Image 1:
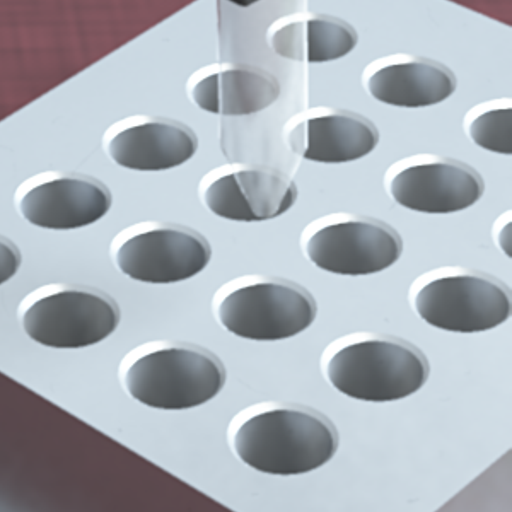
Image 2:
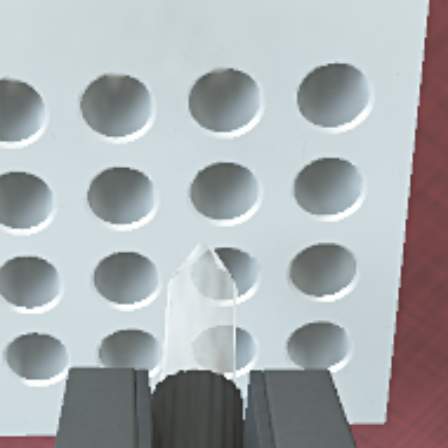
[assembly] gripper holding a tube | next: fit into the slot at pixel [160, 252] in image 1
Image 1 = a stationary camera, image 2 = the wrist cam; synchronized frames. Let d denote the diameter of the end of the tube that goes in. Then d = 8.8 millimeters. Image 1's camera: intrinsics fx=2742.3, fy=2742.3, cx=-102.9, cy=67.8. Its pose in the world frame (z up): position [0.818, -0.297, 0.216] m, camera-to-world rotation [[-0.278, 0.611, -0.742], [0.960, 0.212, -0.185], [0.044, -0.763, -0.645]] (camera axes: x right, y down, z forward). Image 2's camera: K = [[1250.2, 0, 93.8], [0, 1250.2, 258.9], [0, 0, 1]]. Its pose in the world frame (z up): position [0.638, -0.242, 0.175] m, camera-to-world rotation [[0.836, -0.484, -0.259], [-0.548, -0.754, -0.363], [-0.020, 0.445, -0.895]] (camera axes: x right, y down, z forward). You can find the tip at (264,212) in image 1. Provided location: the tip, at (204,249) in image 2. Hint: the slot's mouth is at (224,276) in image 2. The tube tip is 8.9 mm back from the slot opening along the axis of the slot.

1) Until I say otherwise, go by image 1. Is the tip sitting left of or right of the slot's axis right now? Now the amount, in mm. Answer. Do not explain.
11 mm right
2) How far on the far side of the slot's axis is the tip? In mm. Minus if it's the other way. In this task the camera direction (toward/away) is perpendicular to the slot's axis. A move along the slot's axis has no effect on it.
-5
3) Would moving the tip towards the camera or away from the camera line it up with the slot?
Away
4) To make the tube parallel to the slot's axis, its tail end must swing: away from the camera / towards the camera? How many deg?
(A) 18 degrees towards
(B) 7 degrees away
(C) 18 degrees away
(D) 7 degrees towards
D
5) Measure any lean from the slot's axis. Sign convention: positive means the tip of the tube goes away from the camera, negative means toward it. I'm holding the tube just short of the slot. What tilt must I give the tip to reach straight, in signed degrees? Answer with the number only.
7
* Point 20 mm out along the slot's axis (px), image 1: (157,96)
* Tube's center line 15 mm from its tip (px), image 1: (262,81)
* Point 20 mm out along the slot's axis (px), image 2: (235,367)
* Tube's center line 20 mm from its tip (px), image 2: (199,356)
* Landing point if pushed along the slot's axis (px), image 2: (200,212)
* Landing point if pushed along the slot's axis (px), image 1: (264,280)
